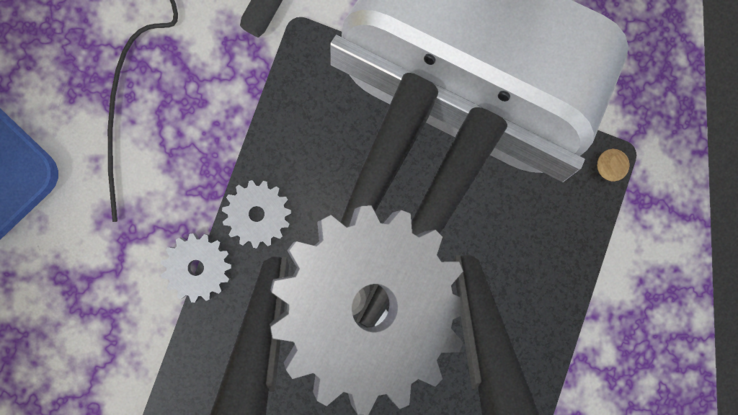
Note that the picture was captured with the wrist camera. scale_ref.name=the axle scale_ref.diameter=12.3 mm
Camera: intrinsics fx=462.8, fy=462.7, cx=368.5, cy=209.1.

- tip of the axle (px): (347, 298)
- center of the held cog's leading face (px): (367, 304)
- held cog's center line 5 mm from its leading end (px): (372, 306)
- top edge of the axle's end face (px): (347, 285)
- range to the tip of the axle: 16.3 cm
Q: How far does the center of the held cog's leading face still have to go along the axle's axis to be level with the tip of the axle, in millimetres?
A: Can't tell exactly from nearly end-on: about 19 to 36 mm. A look from the side would help.
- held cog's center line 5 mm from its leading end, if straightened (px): (367, 306)
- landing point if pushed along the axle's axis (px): (371, 295)
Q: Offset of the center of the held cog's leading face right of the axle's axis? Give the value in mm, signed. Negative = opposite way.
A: 8.1
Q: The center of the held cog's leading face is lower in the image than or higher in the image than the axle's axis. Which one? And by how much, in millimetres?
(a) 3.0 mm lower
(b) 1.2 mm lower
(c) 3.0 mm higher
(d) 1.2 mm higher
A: d
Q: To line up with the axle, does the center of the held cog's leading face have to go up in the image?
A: no
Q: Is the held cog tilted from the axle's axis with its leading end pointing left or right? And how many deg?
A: left, 17°
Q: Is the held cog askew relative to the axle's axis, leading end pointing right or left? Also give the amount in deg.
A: left, 17°
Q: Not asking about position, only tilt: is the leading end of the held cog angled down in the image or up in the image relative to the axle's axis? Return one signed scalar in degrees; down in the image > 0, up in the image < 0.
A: 0
